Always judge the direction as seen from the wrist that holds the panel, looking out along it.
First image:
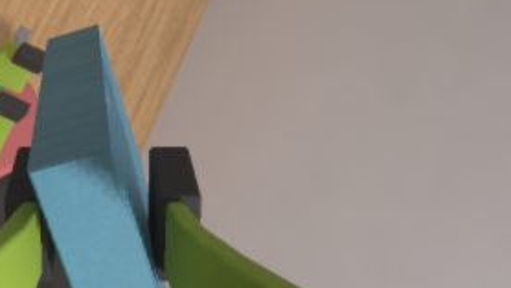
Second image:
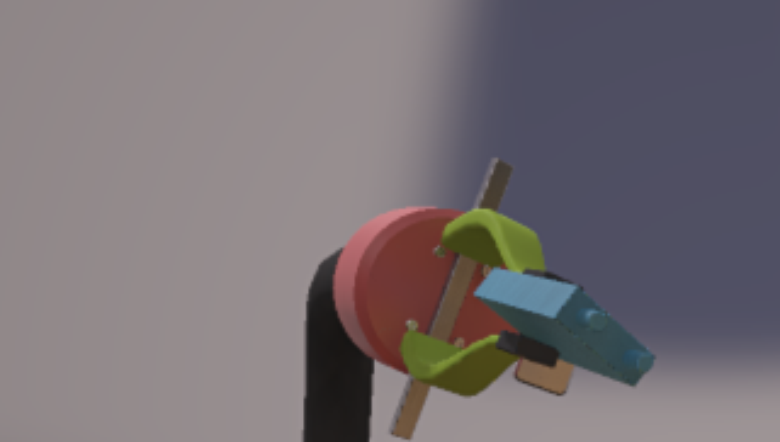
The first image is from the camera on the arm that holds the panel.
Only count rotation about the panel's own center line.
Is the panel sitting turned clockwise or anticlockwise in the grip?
Anticlockwise

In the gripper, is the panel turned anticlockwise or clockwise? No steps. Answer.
Anticlockwise
